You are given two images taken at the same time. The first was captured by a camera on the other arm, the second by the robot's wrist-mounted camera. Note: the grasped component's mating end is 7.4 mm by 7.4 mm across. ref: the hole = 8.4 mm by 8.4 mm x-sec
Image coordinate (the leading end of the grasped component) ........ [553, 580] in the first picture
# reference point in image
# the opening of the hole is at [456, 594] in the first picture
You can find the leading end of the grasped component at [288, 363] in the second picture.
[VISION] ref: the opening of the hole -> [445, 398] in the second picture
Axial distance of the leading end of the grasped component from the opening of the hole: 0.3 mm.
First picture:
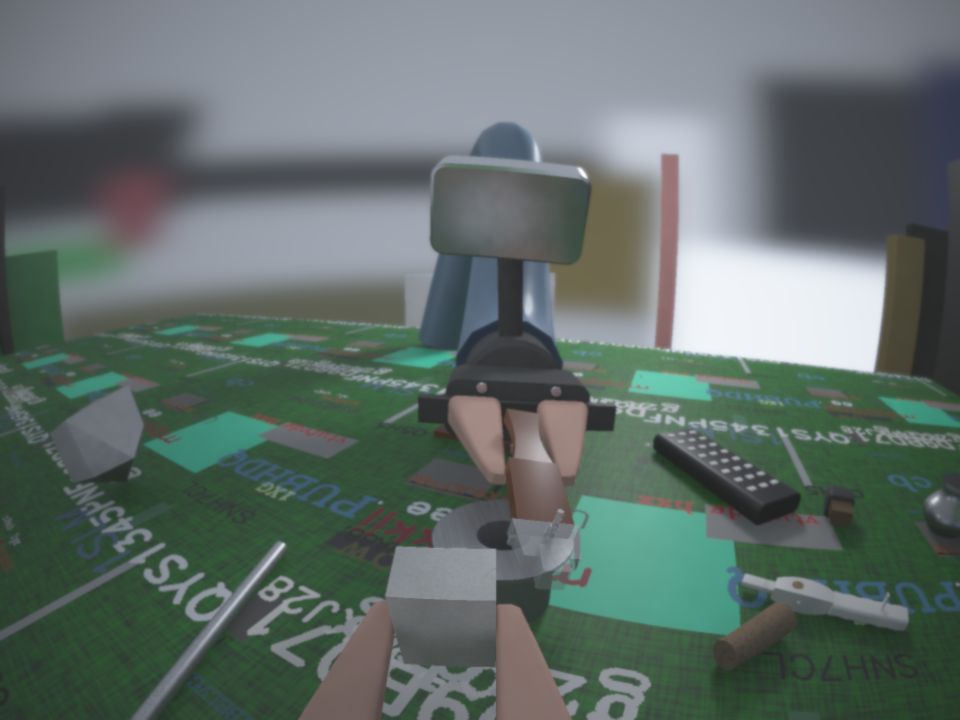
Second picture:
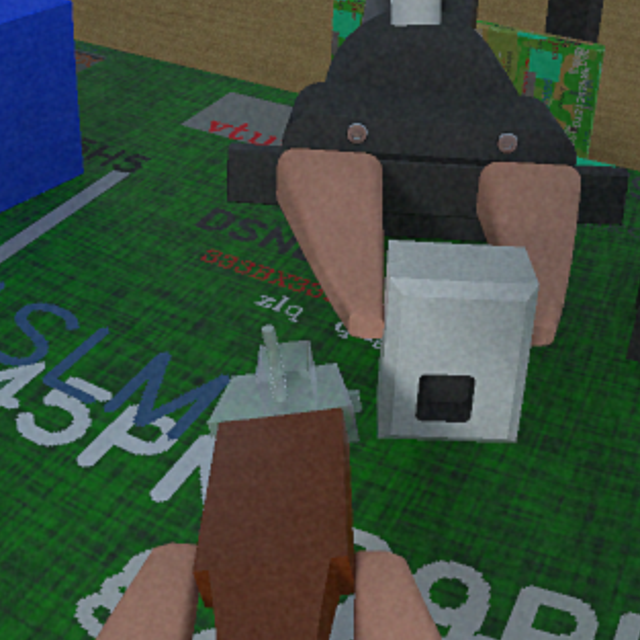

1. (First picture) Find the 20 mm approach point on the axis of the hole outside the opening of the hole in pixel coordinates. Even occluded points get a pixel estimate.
[460, 538]
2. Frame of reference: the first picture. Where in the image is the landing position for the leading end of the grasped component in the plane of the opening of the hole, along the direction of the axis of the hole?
[553, 581]
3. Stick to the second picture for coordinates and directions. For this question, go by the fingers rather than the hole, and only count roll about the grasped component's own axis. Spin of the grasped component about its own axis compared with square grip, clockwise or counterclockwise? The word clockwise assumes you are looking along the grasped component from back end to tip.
Counterclockwise
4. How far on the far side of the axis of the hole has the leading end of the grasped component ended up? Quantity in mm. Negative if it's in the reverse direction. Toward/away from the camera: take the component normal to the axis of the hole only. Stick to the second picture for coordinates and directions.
-5.9
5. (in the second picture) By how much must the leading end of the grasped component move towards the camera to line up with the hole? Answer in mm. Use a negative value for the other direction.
-5.9
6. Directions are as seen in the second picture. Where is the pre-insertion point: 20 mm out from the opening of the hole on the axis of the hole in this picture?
[455, 477]
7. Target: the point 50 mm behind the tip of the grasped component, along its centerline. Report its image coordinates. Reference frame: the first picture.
[530, 462]
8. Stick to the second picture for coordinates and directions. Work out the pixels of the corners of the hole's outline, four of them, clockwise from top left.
[419, 373], [476, 375], [470, 422], [414, 420]
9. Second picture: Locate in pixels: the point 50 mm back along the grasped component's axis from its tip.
[273, 603]
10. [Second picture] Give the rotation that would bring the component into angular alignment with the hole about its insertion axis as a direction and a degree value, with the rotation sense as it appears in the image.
clockwise 12.2 deg
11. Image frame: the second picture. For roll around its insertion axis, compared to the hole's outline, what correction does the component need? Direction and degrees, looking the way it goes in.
Clockwise 12.2°
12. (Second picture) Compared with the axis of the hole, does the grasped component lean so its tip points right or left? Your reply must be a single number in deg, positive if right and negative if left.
-2.7
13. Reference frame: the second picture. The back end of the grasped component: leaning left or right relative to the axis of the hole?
Right
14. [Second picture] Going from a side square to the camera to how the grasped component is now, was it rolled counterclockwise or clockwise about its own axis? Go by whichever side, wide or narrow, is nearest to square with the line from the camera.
Counterclockwise
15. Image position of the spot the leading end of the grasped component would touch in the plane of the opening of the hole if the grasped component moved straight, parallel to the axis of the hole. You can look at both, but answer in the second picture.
[288, 362]
